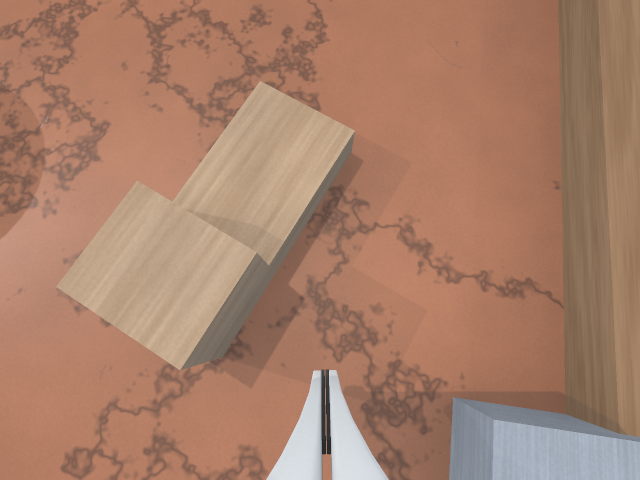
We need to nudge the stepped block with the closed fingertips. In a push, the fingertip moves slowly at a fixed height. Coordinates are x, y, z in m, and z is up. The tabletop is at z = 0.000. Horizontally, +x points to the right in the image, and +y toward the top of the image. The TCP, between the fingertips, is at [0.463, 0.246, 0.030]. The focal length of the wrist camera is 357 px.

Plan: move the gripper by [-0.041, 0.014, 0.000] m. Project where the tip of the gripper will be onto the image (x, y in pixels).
[170, 318]

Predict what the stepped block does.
It slides, and turns clockwise by about 15° (seen from above).

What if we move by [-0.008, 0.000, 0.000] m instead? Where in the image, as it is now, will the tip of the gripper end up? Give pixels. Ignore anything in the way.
[292, 376]

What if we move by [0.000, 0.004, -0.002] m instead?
[325, 358]

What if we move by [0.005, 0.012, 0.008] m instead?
[344, 327]
